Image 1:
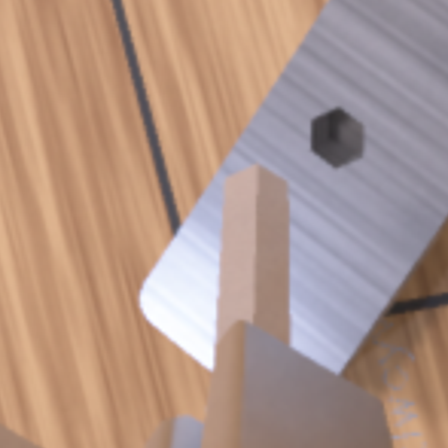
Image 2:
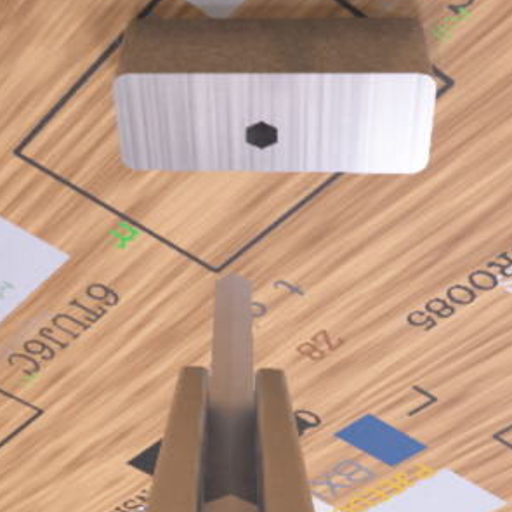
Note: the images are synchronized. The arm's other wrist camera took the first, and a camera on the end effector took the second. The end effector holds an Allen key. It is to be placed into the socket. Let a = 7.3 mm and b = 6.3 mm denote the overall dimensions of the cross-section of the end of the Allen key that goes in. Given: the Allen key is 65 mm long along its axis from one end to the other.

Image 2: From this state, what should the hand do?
Swing the Allen key's back end 21.7° to the far side, pivoting on its tip. Move the Allen key 4.3 mm right and 1.1 mm to the far side. Then slide it straight in.
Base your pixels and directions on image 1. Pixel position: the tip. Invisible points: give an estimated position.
[255, 194]
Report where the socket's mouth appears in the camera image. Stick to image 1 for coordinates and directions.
[337, 138]
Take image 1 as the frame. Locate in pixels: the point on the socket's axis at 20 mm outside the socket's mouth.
[290, 171]
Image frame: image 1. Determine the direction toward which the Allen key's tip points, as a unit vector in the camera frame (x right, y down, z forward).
[0.05, -0.25, 0.97]
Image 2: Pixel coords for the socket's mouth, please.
[261, 135]
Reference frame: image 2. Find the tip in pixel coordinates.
[233, 289]
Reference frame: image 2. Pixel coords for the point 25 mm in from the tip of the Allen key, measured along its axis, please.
[232, 368]
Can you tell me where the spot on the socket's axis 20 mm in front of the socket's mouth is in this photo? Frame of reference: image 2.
[260, 201]
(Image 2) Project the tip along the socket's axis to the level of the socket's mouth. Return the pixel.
[241, 130]
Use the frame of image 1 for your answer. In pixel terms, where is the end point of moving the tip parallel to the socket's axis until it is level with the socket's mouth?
[363, 116]
